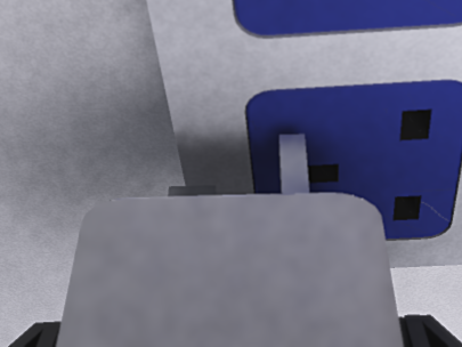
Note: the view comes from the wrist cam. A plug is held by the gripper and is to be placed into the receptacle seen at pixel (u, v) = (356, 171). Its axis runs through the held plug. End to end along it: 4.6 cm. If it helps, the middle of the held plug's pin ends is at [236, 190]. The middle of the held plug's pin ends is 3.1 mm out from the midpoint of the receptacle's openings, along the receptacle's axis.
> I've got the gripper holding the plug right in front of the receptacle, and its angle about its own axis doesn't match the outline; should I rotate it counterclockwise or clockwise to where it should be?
Rotate it 2° counterclockwise.
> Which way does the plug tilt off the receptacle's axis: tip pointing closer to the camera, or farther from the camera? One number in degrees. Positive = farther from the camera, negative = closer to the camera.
0
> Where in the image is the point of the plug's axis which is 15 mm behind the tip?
[235, 265]
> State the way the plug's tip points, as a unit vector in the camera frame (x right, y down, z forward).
[0.00, -0.66, 0.75]
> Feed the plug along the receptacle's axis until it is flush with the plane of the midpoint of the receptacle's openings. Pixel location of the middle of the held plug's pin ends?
[236, 176]
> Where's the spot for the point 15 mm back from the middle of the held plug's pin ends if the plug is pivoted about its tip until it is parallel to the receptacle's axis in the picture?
[235, 265]
